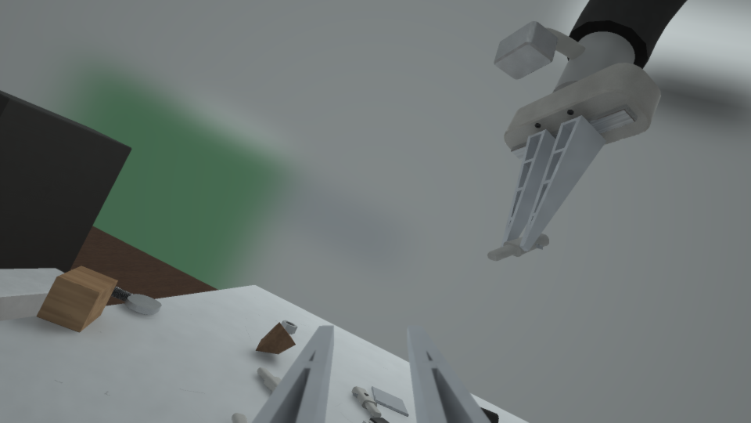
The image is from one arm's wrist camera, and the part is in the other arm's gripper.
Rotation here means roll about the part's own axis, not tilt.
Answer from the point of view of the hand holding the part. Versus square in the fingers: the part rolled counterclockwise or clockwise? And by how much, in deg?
counterclockwise, 21 degrees
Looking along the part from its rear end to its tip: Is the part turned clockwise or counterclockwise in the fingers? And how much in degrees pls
counterclockwise, 21 degrees
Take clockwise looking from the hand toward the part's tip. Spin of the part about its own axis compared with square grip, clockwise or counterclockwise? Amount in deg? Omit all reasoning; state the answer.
counterclockwise, 21 degrees
